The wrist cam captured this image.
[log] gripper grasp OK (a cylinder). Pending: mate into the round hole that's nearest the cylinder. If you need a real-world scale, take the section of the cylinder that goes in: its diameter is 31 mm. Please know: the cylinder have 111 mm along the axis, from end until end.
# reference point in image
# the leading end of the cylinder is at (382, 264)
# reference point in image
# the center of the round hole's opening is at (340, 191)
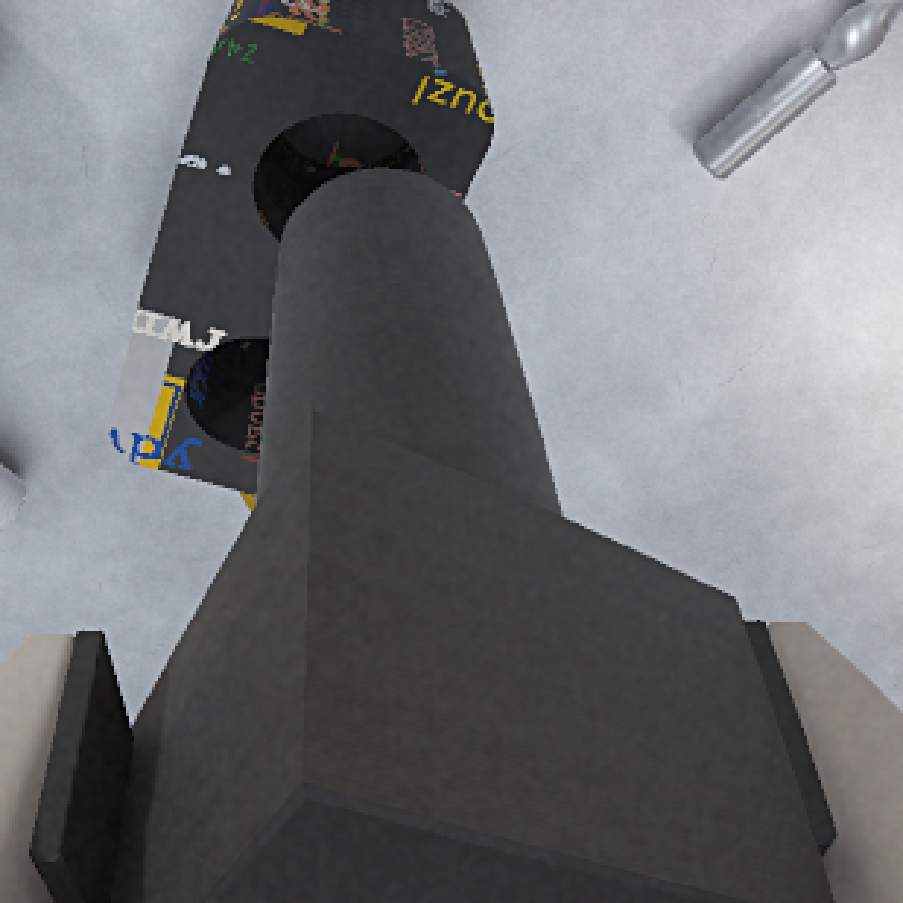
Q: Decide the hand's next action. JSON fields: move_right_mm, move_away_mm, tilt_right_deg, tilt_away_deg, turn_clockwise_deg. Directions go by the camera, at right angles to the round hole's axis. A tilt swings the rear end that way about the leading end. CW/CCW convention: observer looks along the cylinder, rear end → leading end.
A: {"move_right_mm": -7.1, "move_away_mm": 5.9, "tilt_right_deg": -2, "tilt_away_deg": 5, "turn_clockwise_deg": 0}
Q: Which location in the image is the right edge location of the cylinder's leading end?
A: (485, 267)
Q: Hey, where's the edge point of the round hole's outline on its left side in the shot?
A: (253, 190)
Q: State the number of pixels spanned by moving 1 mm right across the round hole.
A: 5.6
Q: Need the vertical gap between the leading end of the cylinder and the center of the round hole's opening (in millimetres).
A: 36.1 mm
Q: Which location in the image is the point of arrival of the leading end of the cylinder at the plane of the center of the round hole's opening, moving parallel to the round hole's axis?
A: (381, 164)
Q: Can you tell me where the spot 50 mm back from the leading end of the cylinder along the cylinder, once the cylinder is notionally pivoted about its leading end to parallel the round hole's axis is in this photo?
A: (383, 492)
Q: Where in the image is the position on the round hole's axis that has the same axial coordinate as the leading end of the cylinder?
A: (334, 295)
